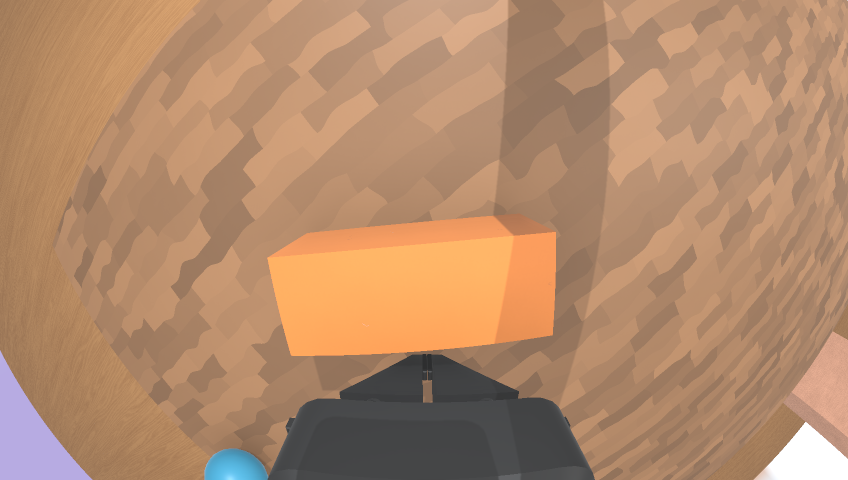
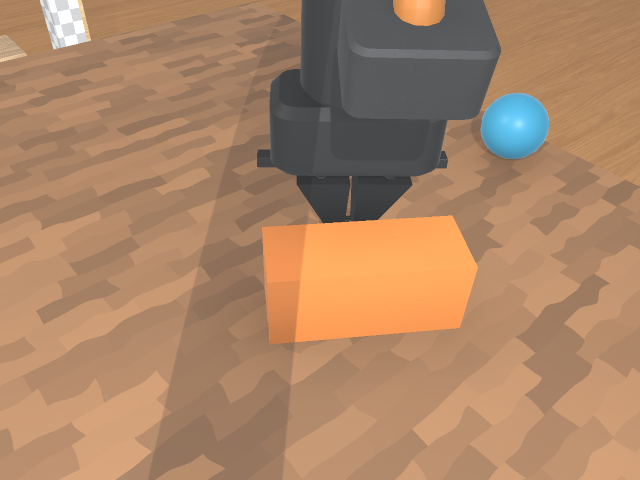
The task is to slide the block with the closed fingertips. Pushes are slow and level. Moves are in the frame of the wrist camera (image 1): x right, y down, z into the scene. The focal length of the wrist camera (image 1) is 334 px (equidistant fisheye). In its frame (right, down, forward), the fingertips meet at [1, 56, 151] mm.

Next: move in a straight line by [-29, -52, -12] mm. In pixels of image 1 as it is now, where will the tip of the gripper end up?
[358, 249]

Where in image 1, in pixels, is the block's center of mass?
[415, 280]

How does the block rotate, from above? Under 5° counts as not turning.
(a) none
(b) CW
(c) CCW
b
